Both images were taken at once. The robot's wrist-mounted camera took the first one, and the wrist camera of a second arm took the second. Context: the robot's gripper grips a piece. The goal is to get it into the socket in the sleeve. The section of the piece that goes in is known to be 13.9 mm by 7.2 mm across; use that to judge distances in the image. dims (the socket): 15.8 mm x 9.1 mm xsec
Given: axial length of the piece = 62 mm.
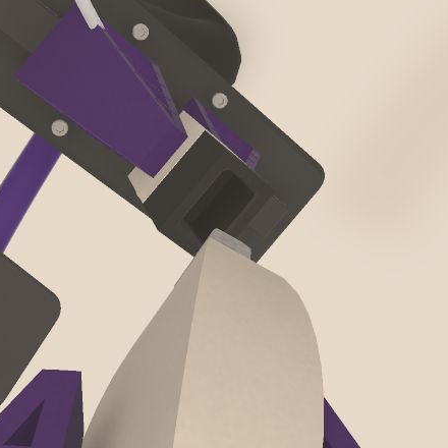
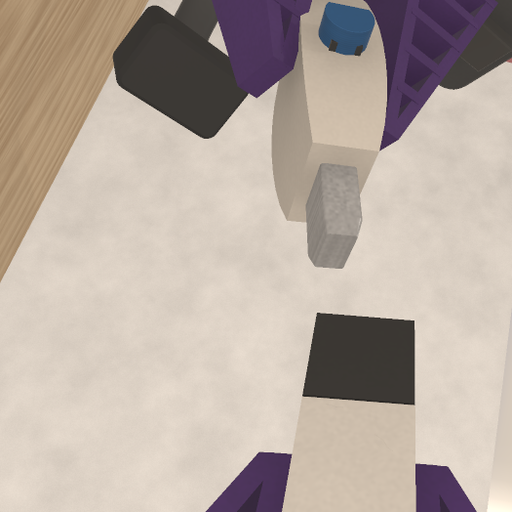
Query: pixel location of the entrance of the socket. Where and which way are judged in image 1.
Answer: [217, 210]
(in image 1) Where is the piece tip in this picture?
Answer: [213, 258]
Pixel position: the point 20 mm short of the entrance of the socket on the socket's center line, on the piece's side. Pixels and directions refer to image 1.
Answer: [249, 249]
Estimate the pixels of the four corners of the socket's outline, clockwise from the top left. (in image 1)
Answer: [227, 167], [258, 193], [208, 251], [176, 227]
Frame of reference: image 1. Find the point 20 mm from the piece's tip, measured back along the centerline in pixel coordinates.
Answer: [202, 335]
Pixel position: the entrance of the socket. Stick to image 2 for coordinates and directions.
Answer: [361, 368]
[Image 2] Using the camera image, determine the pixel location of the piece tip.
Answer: [335, 251]
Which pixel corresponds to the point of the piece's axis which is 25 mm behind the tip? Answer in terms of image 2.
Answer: [327, 149]
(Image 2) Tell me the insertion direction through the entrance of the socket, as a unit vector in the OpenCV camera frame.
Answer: [-0.03, 0.55, -0.84]
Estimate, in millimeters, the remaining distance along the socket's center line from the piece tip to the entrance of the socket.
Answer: 24.0 mm
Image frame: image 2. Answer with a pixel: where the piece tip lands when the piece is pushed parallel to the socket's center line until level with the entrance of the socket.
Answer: [320, 343]
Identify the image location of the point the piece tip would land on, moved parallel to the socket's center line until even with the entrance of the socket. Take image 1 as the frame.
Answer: [180, 209]
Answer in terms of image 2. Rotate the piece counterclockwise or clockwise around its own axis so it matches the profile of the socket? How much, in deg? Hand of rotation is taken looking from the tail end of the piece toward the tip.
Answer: 12° clockwise
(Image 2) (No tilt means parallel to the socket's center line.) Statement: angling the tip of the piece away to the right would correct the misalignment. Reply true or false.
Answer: false
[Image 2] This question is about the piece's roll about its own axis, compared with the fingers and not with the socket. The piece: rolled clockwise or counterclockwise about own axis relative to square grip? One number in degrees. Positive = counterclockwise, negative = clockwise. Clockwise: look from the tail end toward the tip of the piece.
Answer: -26
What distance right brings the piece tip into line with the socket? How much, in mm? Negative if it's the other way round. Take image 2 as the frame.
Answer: 6.7
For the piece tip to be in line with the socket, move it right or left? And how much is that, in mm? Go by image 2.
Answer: 6.7 mm right
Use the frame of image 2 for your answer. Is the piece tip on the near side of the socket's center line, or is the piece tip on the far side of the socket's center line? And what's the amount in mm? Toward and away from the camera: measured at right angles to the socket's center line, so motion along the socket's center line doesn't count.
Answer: 4.3 mm to the near side
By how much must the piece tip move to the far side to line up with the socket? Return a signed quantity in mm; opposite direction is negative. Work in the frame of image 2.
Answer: 4.3
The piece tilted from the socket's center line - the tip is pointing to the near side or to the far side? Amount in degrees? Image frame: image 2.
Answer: 20° to the far side
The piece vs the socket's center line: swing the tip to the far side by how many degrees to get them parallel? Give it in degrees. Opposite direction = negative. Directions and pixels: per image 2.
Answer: -20
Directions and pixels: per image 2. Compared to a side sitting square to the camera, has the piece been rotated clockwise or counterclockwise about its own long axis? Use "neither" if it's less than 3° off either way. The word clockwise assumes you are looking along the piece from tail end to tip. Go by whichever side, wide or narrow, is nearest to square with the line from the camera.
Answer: Counterclockwise
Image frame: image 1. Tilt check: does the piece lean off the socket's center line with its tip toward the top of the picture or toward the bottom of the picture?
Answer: Up
